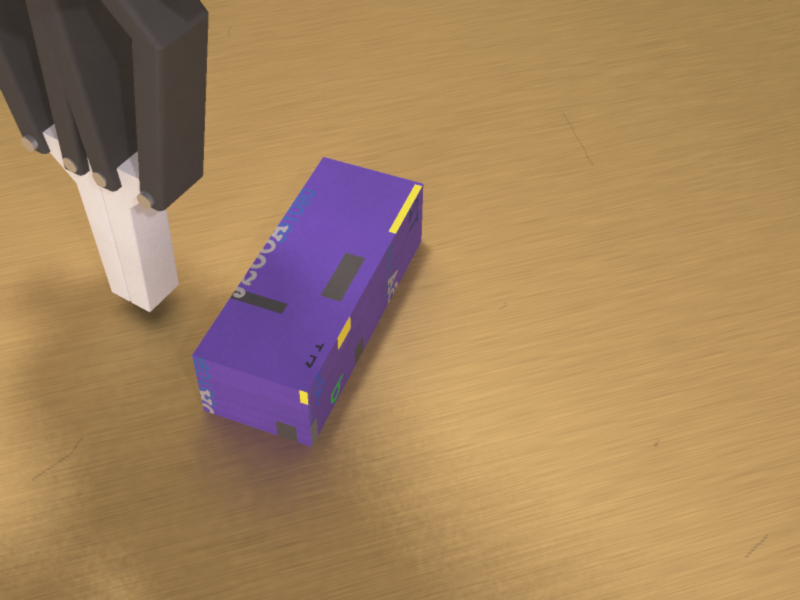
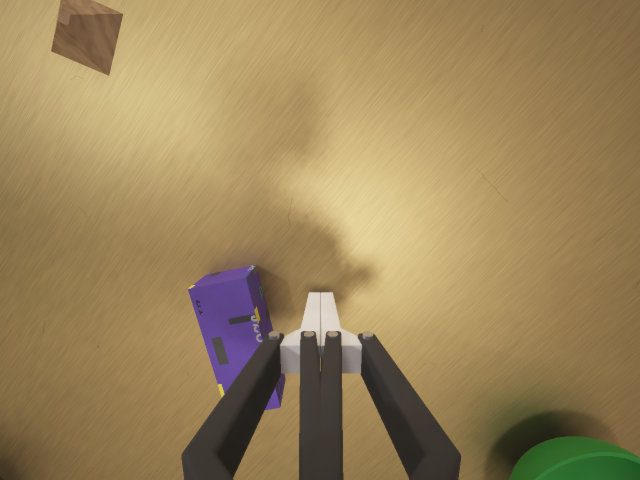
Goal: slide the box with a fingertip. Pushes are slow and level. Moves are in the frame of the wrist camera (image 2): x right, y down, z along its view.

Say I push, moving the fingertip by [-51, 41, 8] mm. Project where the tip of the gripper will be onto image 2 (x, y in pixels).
[244, 360]

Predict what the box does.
It slides, and turns clockwise by about 30° (seen from above).
